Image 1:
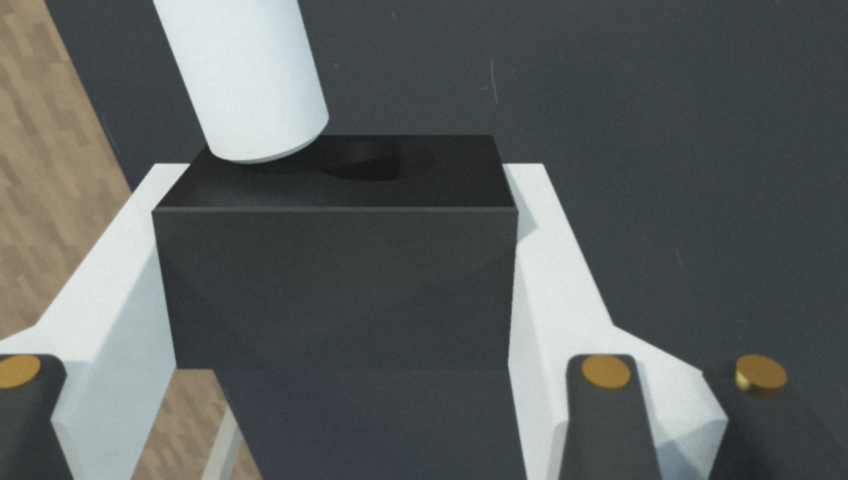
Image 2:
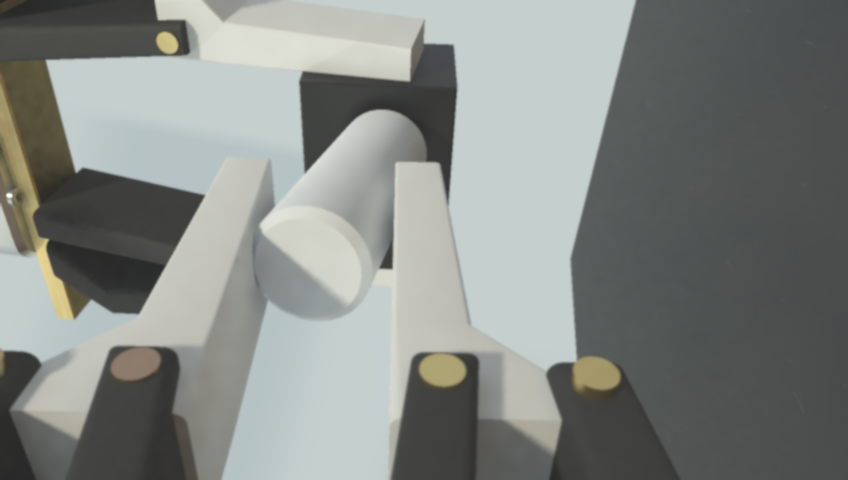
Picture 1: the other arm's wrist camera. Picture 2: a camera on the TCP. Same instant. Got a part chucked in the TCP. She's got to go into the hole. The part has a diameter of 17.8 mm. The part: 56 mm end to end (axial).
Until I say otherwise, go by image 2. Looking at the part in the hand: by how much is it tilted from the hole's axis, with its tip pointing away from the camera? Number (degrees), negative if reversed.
10

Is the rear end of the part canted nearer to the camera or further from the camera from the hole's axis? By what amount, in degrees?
nearer, 10°

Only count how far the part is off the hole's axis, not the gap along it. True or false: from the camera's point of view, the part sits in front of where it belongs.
True

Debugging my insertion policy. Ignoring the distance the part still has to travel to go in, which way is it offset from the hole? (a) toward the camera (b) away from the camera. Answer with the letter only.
a

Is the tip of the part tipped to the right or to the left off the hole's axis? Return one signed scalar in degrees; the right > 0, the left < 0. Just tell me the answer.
9

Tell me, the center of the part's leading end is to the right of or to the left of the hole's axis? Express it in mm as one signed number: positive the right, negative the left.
-2.0

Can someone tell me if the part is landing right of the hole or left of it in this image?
It's landing left of it.
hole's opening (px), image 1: x=375, y=159
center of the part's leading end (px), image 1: x=272, y=137
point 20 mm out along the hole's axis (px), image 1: x=372, y=23
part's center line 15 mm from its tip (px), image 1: x=239, y=39
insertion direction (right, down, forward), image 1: [0.00, 0.91, 0.42]
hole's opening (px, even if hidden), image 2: x=389, y=202
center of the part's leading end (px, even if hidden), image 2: x=385, y=150
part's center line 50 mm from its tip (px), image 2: x=319, y=250
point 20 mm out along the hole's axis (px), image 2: x=385, y=255
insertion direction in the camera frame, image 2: [0.02, -0.57, 0.82]
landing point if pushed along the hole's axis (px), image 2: x=385, y=142
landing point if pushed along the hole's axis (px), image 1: x=274, y=162
